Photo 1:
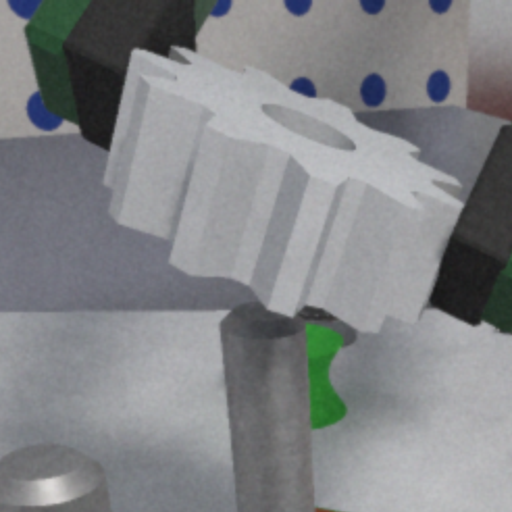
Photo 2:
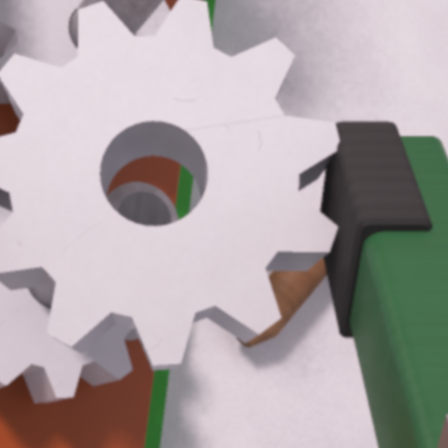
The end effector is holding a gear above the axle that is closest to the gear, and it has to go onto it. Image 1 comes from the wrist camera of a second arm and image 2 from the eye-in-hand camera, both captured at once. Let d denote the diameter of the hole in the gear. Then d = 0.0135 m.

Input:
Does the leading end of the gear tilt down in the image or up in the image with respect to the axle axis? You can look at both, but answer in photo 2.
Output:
up
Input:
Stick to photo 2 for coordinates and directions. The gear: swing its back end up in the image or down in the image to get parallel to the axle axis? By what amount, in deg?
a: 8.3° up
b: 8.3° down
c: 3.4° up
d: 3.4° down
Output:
c
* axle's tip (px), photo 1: (262, 311)
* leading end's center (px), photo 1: (271, 247)
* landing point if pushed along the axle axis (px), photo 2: (131, 217)
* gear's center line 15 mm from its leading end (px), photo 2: (153, 177)
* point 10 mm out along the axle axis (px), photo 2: (168, 203)
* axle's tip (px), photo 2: (144, 219)
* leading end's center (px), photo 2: (153, 201)
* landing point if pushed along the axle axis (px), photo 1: (275, 312)
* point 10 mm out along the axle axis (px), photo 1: (257, 242)
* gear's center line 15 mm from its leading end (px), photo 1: (303, 145)
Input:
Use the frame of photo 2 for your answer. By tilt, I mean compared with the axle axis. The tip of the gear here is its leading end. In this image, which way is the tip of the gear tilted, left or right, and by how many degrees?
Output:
Right, 20.3 degrees
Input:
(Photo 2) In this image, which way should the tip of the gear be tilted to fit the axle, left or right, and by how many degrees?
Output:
Left, 20.3 degrees
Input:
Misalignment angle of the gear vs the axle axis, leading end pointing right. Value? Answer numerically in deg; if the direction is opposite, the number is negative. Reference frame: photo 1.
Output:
-20.3
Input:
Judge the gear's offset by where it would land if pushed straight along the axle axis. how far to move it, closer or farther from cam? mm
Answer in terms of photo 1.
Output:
farther, 0.9 mm
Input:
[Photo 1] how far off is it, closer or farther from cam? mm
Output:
closer, 0.9 mm
